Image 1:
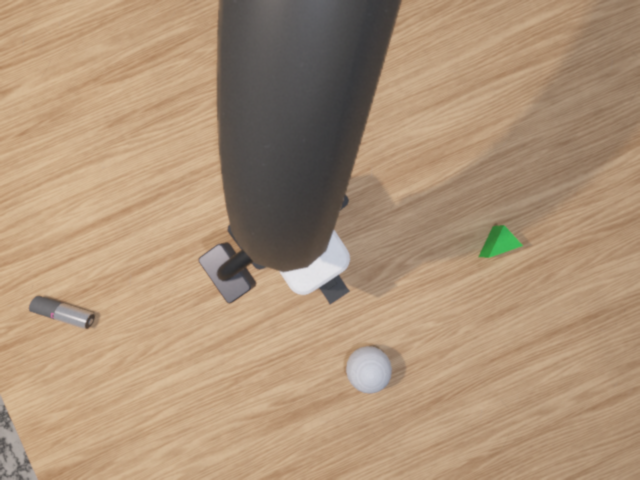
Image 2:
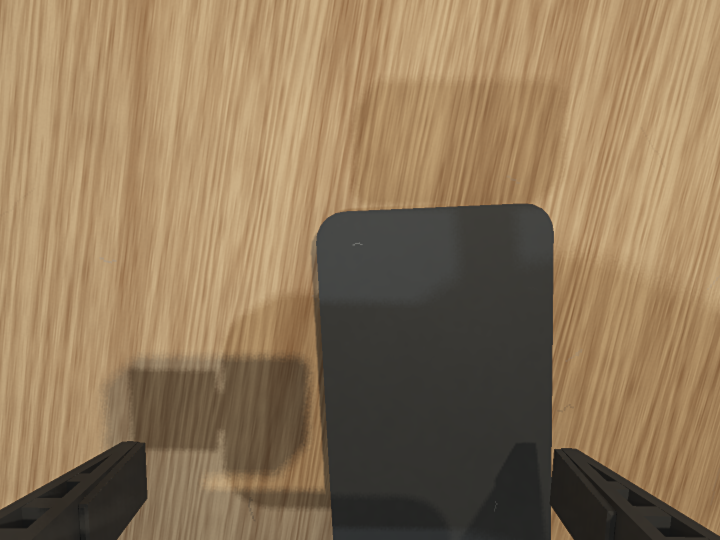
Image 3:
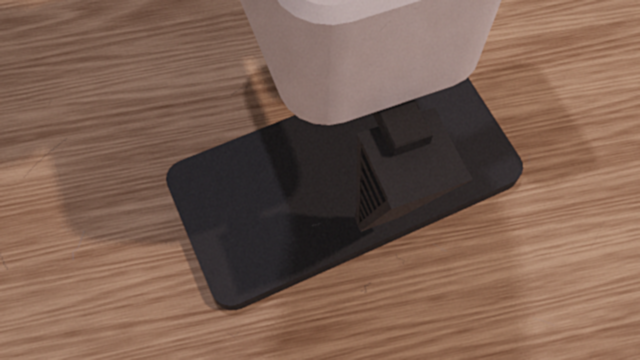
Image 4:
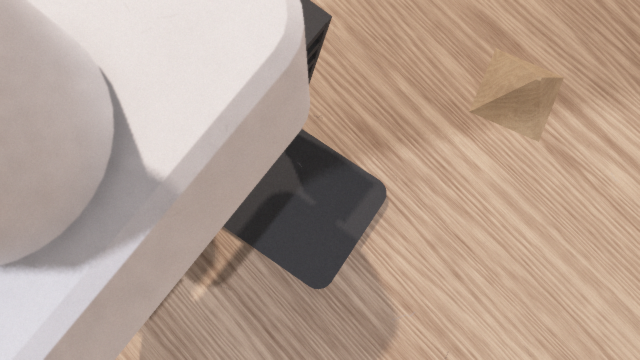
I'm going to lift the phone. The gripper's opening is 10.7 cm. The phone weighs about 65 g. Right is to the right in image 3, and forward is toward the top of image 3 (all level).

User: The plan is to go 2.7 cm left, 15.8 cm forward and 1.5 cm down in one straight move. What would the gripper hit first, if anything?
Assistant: The ball
